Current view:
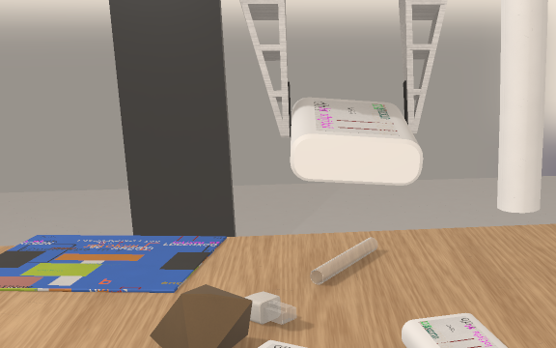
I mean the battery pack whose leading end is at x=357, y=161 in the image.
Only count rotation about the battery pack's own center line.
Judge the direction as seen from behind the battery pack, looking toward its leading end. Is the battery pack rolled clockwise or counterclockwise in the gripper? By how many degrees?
counterclockwise, 5°

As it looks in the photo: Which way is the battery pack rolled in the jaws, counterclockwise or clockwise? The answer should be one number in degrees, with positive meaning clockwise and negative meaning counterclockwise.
5

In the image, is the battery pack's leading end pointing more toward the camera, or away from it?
toward

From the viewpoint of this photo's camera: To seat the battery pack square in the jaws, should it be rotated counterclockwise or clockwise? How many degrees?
counterclockwise, 5°

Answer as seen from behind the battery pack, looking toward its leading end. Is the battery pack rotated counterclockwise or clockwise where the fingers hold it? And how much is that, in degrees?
counterclockwise, 5°
